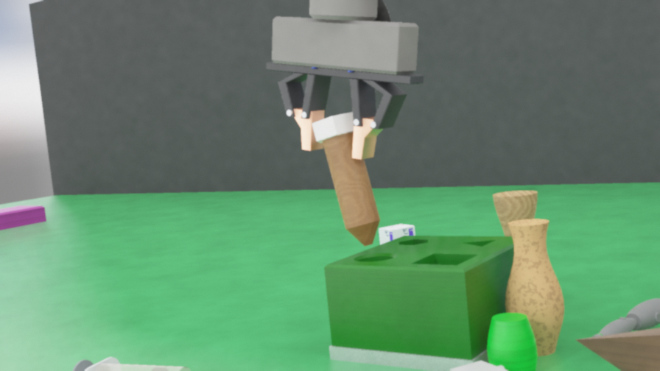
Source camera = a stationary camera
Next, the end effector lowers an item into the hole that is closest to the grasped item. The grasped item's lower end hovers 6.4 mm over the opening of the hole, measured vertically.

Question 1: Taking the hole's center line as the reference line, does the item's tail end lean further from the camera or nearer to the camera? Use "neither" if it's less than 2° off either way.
Further

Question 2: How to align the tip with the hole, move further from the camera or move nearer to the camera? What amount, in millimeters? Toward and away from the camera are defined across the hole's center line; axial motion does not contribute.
Unclear from this view: somewhere between 32.0 mm nearer and 15.0 mm nearer. A closer look or another angle would help.

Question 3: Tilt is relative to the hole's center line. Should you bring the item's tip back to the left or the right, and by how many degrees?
The left, 10°

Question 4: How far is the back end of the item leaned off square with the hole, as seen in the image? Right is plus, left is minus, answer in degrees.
-10°

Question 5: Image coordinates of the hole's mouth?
(375, 257)

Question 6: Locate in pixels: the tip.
(368, 245)

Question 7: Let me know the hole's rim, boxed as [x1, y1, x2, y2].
[356, 253, 393, 261]

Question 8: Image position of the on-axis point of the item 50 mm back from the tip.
(351, 181)

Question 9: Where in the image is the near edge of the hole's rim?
(375, 260)

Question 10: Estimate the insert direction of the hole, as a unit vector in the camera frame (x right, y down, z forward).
[0.10, 0.99, 0.10]

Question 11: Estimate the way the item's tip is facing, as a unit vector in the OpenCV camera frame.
[0.26, 0.97, -0.04]

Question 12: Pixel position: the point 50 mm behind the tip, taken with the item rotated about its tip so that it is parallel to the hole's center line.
(362, 179)

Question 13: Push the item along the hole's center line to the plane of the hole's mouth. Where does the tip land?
(369, 253)
